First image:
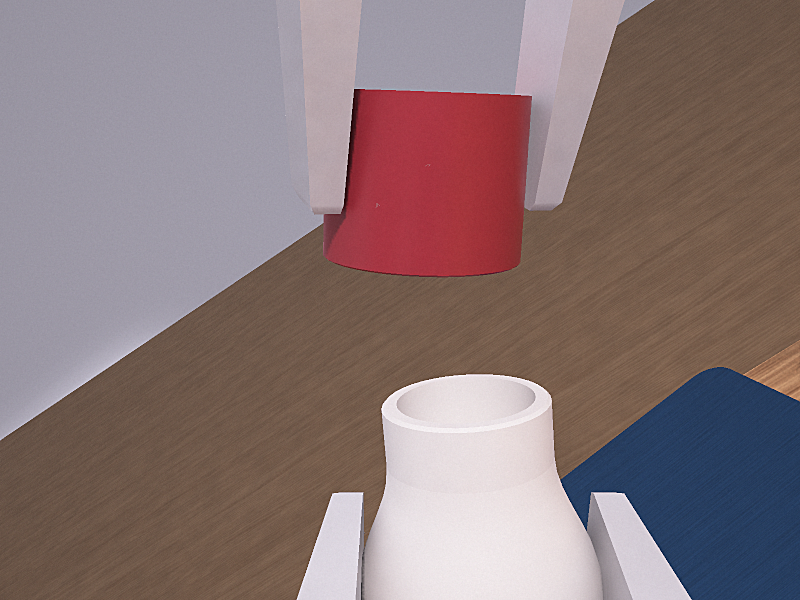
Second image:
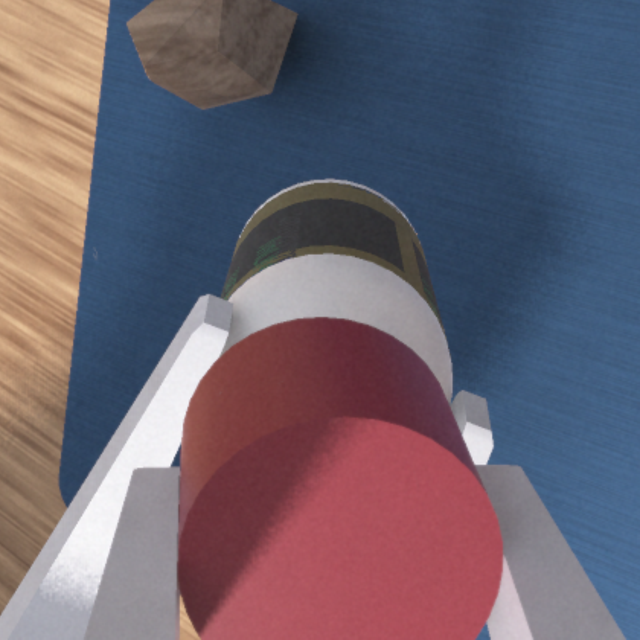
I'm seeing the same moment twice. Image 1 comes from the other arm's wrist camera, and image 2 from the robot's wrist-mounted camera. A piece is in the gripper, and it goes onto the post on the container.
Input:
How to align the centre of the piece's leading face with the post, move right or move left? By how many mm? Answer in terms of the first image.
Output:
right, 5.7 mm
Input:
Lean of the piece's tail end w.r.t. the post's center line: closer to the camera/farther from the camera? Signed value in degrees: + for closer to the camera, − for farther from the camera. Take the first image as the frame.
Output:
1.3
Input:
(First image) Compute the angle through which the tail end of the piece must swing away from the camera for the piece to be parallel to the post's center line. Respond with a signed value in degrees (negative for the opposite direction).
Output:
1.3
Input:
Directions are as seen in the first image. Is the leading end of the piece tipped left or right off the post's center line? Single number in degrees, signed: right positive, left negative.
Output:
-6.8
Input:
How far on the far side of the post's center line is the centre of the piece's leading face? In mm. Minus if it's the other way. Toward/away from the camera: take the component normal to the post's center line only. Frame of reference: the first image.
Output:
10.8
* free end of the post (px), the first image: [465, 398]
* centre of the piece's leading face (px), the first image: [421, 257]
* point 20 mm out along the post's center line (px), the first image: [457, 280]
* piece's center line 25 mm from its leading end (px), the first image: [427, 109]
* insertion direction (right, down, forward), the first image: [0.08, 0.98, 0.20]
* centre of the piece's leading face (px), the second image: [317, 443]
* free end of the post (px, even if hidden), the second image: [324, 460]
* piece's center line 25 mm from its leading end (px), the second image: [337, 552]
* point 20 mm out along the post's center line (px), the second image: [323, 524]
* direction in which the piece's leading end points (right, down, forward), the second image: [0.00, -0.27, 0.96]
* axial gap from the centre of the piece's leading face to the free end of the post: 22.5 mm
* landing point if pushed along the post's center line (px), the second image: [319, 380]
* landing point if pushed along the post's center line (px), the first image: [431, 381]
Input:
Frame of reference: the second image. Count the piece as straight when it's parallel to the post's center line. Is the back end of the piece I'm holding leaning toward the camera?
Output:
No.
